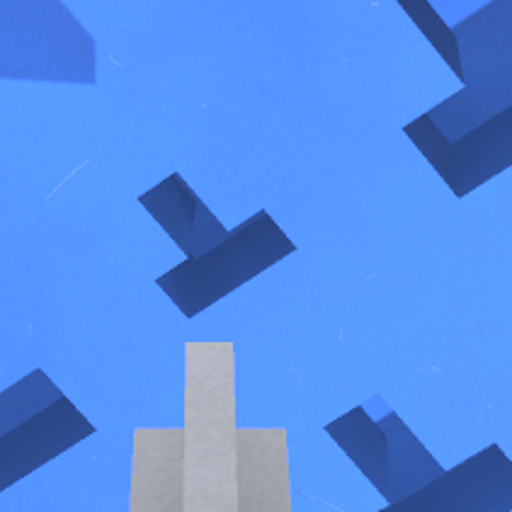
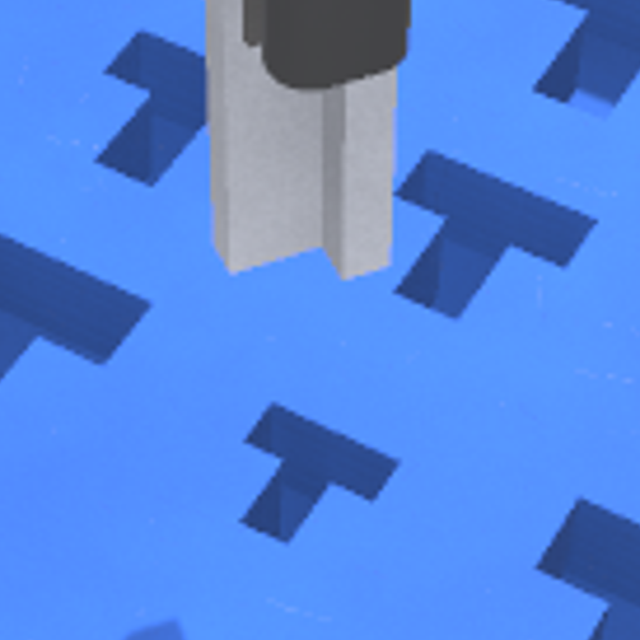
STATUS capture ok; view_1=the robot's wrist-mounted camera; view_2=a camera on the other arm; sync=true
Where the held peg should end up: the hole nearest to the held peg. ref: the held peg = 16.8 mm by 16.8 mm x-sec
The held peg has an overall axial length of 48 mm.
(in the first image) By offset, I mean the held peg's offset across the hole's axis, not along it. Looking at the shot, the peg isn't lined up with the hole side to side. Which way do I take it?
Left
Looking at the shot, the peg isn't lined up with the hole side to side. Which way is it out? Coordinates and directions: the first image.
Right
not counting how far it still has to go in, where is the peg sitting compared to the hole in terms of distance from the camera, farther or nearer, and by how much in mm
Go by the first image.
nearer, 1.6 mm
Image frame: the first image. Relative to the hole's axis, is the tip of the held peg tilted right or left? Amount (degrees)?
Left, 3 degrees
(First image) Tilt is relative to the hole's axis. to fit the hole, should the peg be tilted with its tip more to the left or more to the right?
right
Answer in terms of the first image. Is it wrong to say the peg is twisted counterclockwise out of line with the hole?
Yes
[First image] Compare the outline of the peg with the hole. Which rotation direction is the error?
Clockwise
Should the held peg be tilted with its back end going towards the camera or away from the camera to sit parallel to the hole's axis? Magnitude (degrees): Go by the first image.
Away, 1 degree
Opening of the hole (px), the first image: (199, 235)
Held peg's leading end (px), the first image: (209, 405)
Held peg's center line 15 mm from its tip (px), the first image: (210, 487)
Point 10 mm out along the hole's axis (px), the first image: (194, 273)
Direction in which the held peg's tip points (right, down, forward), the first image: [0.02, -0.32, 0.95]
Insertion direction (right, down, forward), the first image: [0.08, -0.34, 0.94]
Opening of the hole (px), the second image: (300, 481)
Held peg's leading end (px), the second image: (291, 242)
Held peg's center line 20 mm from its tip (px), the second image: (290, 109)
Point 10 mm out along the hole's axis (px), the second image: (303, 431)
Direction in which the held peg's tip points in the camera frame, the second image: [0.03, 0.69, 0.73]
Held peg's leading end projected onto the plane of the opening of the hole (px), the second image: (279, 462)
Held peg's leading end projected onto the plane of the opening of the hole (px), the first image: (228, 227)
